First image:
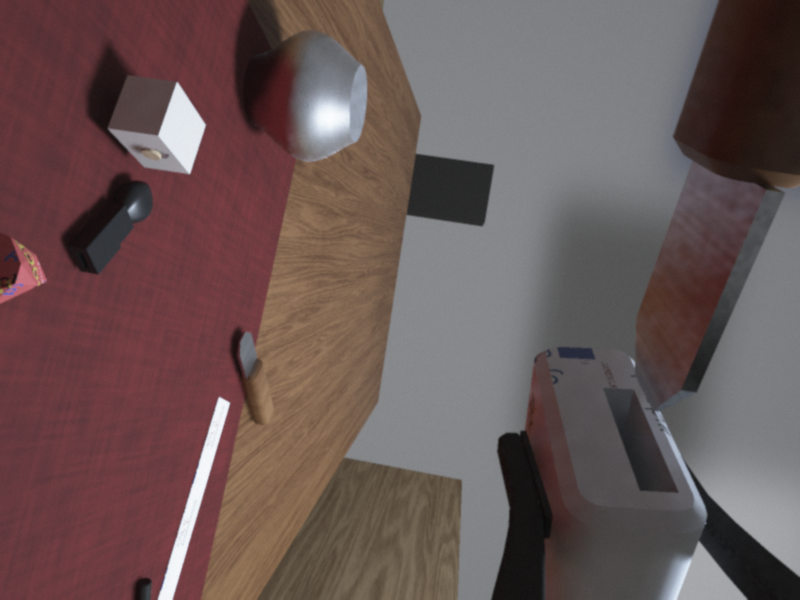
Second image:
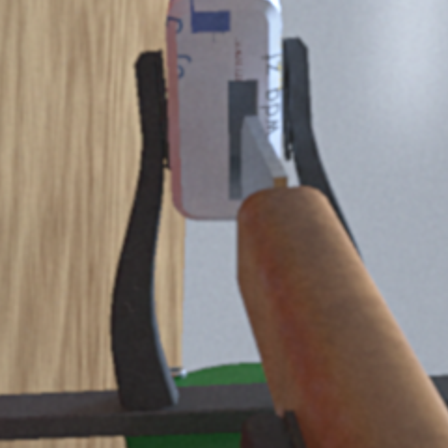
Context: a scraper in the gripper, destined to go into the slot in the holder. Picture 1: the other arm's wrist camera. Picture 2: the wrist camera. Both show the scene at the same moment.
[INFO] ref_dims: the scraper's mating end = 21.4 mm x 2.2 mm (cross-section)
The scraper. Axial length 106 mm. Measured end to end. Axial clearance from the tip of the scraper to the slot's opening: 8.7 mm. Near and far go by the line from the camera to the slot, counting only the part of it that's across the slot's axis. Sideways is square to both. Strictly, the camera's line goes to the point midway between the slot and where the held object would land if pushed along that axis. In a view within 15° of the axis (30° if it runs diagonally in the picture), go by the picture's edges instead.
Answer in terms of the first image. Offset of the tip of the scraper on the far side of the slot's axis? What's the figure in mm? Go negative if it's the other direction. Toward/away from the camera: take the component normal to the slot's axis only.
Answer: 0
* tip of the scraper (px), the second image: (244, 158)
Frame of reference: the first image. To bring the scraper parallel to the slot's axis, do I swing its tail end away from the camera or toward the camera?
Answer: toward
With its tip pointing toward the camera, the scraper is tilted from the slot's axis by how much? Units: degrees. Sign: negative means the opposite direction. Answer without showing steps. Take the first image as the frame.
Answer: 5
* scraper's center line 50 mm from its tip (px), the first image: (778, 60)
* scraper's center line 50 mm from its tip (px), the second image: (298, 282)
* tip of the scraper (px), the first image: (646, 392)
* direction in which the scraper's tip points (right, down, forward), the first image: [-0.13, 0.88, 0.46]
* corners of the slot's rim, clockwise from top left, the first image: (602, 387), (633, 389), (679, 492), (639, 490)
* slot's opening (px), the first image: (636, 434)
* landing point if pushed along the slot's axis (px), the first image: (636, 433)
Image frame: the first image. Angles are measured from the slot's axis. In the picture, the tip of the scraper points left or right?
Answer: left
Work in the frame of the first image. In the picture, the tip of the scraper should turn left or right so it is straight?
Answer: right
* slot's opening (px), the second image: (243, 141)
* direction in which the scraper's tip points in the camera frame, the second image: [0.00, -0.36, 0.93]
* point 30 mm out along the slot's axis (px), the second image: (247, 211)
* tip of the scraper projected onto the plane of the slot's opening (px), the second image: (243, 140)
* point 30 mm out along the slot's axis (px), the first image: (678, 275)
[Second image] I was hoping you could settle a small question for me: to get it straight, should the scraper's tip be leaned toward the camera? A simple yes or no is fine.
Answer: Yes
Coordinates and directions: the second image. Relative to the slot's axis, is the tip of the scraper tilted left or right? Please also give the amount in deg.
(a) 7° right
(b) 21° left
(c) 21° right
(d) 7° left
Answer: d
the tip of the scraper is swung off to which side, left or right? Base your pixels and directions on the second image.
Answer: left
